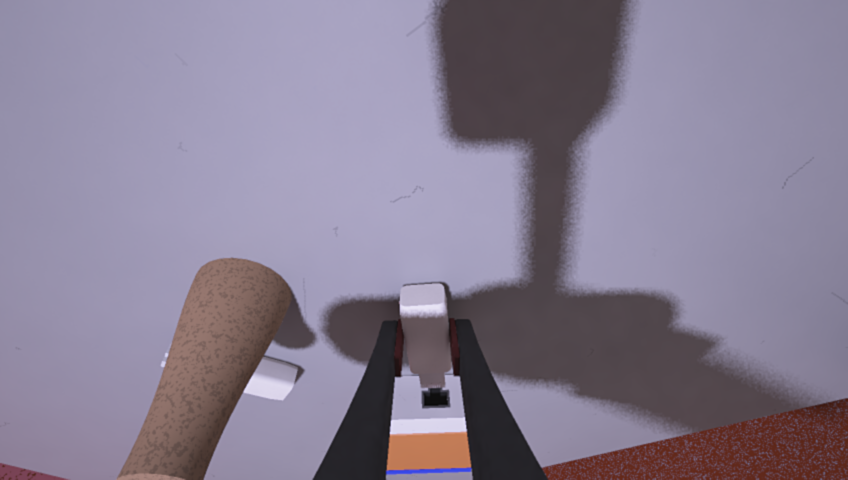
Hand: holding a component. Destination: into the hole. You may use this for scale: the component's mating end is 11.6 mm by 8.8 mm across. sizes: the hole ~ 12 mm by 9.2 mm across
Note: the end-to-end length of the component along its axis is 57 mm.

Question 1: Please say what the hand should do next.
Tilt the component's back end 4 degrees to the right and 6 degrees toward the viewer, pivoting on its leading end. Shift the component 1 mm to the right. Then guide it straight in.

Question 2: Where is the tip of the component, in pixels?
(433, 382)

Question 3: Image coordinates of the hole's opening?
(435, 398)

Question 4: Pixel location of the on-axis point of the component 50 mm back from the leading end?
(423, 306)

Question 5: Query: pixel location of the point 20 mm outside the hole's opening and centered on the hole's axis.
(435, 378)

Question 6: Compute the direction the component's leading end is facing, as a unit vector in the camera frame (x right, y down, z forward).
[0.09, 0.81, 0.57]

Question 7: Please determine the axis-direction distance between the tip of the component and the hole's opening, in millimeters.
17 mm

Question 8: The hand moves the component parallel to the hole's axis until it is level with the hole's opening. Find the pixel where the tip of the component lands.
(433, 399)

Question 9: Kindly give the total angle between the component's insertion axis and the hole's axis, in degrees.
8 degrees
